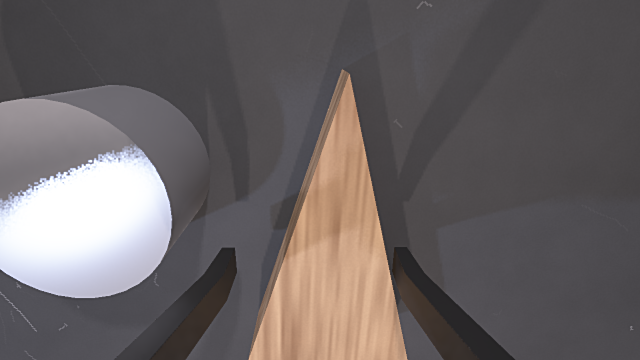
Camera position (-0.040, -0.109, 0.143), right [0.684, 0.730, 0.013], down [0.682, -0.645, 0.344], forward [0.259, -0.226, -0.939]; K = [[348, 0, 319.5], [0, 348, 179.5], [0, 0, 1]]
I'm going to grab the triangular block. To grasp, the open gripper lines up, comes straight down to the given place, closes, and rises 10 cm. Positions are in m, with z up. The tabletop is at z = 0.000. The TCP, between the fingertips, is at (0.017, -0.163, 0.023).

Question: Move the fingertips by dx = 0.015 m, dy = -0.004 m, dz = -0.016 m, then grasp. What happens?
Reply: It's held firmly, and lifts cleanly.

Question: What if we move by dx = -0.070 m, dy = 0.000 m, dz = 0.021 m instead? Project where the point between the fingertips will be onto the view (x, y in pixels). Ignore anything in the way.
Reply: (149, 150)

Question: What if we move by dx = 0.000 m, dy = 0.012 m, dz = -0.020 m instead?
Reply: (335, 218)
